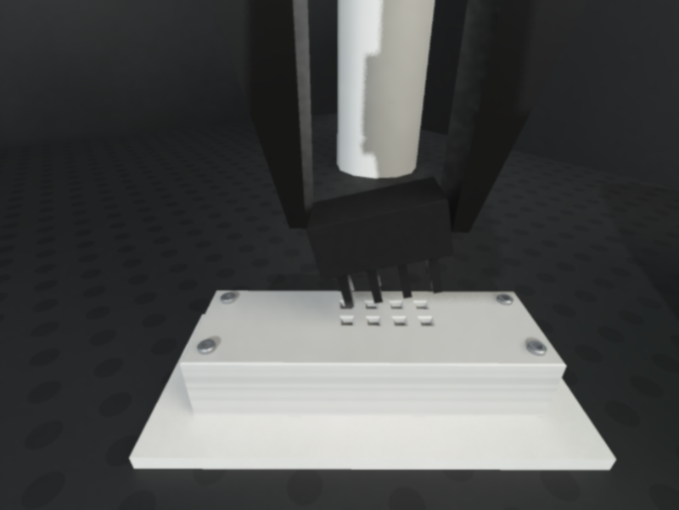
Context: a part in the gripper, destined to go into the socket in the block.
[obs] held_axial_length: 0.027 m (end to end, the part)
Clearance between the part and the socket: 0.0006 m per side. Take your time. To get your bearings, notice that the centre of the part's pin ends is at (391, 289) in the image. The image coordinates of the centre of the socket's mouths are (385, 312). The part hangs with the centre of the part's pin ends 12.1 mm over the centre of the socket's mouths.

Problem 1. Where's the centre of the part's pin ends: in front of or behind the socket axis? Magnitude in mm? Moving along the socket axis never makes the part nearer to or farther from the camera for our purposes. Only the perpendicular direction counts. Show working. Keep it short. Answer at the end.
Leading end at (391, 289), socket at (385, 312)
Gap along the axis ≈ 12.1 mm
Pushed straight in, it lands at (388, 322)
Its miss has a component of 9.9 px toward the viewer
Scale that way ≈ 2.08 px/mm
Offset = 9.9 / 2.08 = 4.8 mm
Answer: 4.8 mm in front
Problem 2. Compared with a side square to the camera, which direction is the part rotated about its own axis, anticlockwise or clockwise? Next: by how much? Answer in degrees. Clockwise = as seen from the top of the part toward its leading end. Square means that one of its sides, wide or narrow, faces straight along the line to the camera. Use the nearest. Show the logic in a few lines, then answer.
Across its leading end, its midline runs from (346, 297) to (438, 281)
Square to the camera, that would run from (346, 298) to (438, 280)
So it's rolled about 2° clockwise
Answer: 2° clockwise
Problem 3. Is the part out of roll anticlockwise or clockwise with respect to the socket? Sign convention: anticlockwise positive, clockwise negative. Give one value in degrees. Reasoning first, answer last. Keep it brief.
Across its leading end, its midline runs from (346, 297) to (438, 281)
Matched to the socket, that would run from (346, 298) to (438, 280)
So it's rolled about 2° clockwise
Answer: -2
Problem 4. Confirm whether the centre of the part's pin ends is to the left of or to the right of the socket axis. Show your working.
Leading end at (391, 289), socket at (385, 312)
Gap along the axis ≈ 12.1 mm
Pushed straight in, it lands at (388, 322)
Its miss has a component of 4.2 px to the right
Scale that way ≈ 3.31 px/mm
Offset = 4.2 / 3.31 = 1.3 mm
Answer: Right
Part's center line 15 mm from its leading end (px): (382, 243)
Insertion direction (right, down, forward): [-0.01, 0.87, 0.49]
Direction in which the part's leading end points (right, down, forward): [0.24, 0.85, 0.47]
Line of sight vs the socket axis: 52°
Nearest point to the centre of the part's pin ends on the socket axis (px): (388, 280)
